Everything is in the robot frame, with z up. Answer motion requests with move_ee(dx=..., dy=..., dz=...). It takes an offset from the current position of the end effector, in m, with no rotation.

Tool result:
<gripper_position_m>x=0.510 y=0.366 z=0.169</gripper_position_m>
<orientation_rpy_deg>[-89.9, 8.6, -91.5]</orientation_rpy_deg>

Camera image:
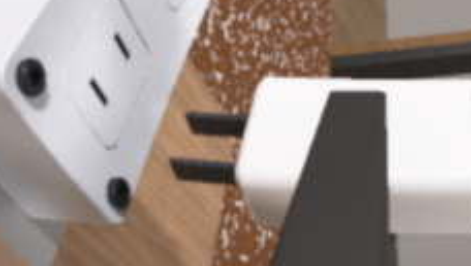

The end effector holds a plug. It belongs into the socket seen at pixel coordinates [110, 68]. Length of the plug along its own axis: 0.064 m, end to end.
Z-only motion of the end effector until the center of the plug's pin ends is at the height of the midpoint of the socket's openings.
move_ee(dx=0.000, dy=0.000, dz=-0.005)
